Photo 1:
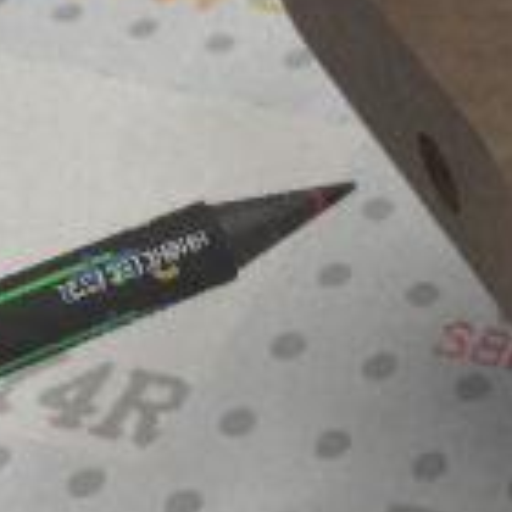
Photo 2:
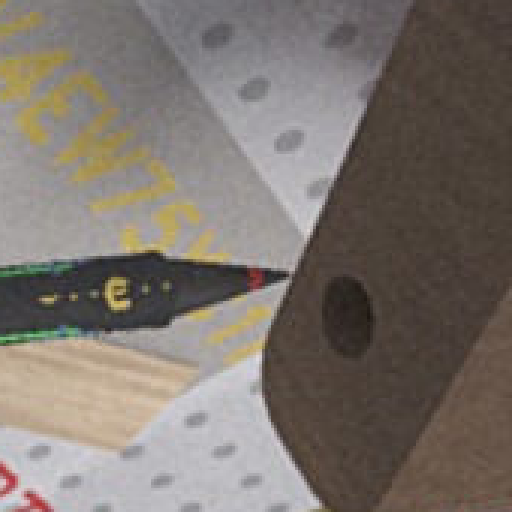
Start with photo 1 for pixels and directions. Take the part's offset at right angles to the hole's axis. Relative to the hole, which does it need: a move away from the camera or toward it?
toward
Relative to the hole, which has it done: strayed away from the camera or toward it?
away
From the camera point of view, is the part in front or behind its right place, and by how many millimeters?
Behind, 4.8 mm
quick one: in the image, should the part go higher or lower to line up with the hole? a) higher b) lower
b
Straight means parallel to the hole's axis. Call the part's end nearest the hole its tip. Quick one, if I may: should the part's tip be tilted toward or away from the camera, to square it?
Toward
